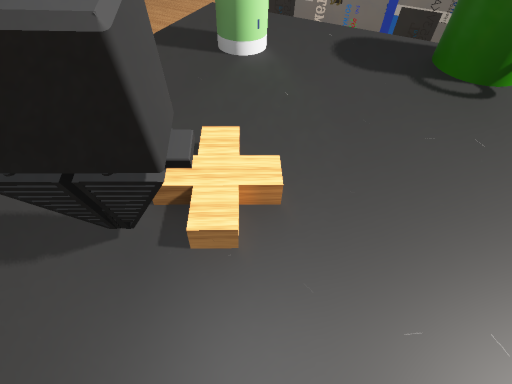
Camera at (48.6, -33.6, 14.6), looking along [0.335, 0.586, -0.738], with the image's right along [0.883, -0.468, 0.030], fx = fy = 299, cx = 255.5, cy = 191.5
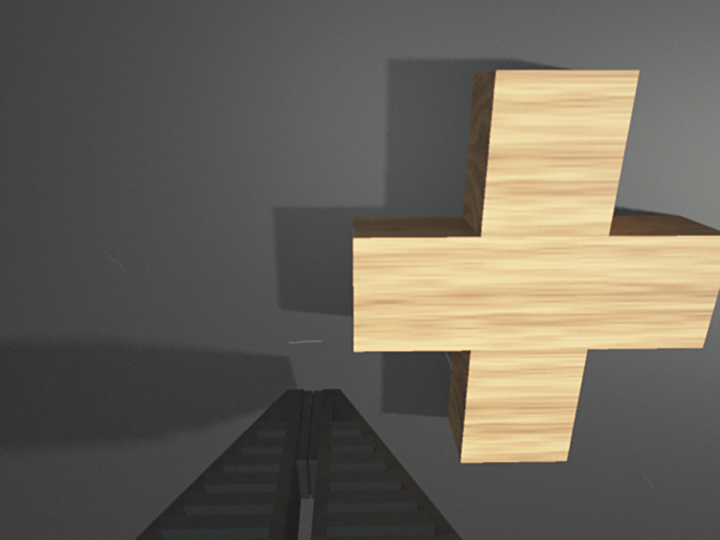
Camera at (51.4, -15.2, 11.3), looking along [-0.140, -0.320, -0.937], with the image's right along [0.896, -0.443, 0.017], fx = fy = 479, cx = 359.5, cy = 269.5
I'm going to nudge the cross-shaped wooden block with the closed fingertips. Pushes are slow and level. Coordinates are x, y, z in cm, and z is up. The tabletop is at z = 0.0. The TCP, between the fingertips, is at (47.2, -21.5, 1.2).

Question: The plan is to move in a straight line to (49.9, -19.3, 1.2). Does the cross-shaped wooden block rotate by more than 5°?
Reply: Yes.

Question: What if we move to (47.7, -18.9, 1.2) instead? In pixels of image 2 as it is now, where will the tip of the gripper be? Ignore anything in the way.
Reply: (279, 316)

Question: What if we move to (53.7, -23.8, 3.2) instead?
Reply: (632, 430)

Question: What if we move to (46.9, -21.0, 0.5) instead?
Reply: (298, 382)
